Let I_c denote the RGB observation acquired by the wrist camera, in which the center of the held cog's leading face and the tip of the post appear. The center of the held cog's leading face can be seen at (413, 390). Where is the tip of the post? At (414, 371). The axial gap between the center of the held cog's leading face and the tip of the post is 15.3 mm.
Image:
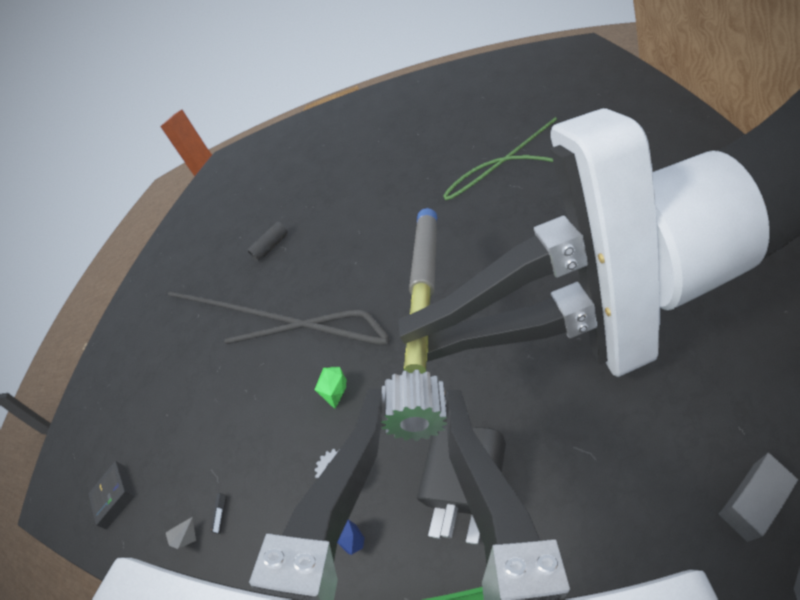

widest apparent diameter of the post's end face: 22 px
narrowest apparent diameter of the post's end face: 14 px
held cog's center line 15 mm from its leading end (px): (414, 418)
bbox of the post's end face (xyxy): [403, 363, 426, 378]
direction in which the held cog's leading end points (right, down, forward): [-0.01, -0.64, 0.77]
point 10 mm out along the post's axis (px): (413, 387)
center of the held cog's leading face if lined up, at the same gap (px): (412, 396)
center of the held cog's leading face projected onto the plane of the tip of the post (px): (415, 364)

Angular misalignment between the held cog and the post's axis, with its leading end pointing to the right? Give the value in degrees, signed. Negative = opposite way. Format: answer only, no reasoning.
-6

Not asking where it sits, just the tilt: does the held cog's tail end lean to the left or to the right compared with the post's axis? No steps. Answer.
right

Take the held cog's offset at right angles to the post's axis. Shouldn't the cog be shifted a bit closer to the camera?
No

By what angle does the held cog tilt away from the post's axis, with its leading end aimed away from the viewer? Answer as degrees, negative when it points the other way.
0

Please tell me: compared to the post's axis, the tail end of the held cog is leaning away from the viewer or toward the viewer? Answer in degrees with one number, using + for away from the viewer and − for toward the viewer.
0
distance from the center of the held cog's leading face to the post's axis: 4.9 mm
